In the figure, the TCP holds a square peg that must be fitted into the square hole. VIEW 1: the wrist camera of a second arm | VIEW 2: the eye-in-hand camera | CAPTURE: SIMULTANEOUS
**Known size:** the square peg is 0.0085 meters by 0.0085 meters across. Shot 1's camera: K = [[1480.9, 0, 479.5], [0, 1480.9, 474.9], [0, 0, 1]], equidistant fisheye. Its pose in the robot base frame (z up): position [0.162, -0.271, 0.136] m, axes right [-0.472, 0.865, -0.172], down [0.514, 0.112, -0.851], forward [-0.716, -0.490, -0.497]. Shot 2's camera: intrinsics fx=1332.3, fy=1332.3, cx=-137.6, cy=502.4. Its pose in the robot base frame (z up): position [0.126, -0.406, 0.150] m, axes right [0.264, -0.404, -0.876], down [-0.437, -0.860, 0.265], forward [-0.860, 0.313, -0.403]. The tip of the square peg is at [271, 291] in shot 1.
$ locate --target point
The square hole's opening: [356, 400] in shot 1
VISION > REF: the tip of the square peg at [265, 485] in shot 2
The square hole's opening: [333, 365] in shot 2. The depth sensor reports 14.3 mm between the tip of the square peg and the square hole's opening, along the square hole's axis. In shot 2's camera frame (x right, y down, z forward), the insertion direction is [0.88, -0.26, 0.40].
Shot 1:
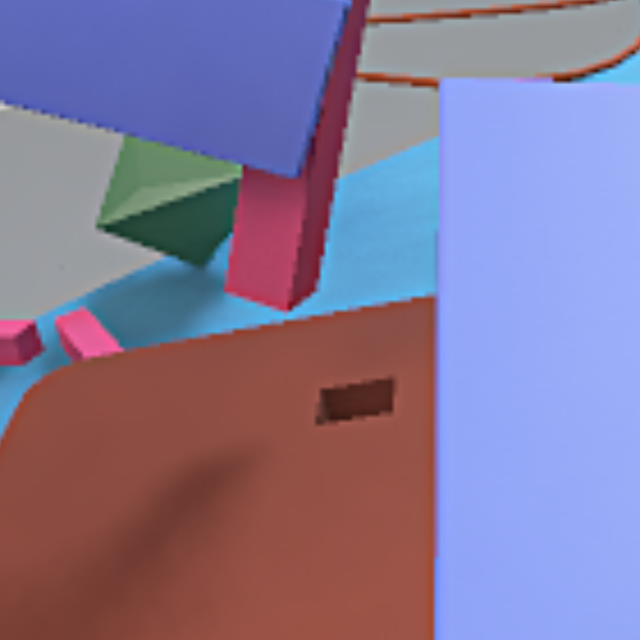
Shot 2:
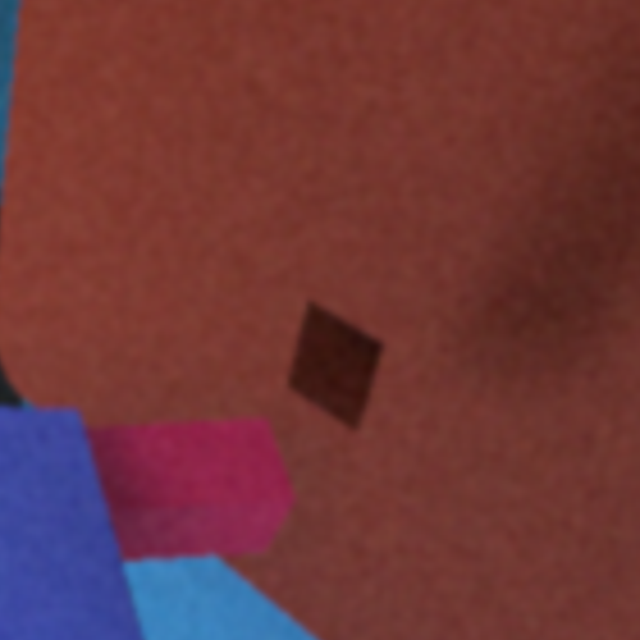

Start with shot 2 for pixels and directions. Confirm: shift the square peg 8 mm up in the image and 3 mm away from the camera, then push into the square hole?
Not yet. Swing the square peg's back end 14° down in the image and 17° toward the camera, pivoting on its leading end. Turn it 20° counterclockwise, as seen from its back end. Then make that move, and guide it straight in.
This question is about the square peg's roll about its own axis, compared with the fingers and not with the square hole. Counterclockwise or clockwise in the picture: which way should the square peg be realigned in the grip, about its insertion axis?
counterclockwise
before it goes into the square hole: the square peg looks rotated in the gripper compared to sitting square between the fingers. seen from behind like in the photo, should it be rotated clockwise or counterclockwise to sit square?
counterclockwise
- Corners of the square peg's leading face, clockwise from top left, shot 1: [224, 292], [255, 271], [317, 291], [287, 313]
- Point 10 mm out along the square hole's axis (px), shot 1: [338, 327]
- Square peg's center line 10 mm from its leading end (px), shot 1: [283, 215]
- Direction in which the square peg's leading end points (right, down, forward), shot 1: [-0.20, 0.86, 0.48]
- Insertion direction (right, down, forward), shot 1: [0.17, 0.85, 0.50]
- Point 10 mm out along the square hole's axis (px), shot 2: [252, 390]
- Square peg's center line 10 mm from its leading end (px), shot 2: [155, 492]
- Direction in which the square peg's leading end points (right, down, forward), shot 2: [0.99, -0.06, 0.11]
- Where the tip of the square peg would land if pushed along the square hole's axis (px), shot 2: [383, 445]
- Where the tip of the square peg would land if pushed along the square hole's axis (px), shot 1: [297, 395]
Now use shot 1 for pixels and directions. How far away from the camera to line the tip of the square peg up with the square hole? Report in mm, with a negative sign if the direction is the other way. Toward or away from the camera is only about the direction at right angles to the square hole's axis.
-6
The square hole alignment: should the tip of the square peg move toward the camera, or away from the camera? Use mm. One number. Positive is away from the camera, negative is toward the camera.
-6
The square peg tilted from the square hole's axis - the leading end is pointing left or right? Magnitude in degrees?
Left, 21°
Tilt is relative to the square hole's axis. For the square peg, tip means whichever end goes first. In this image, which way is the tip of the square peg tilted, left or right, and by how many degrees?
Left, 21 degrees
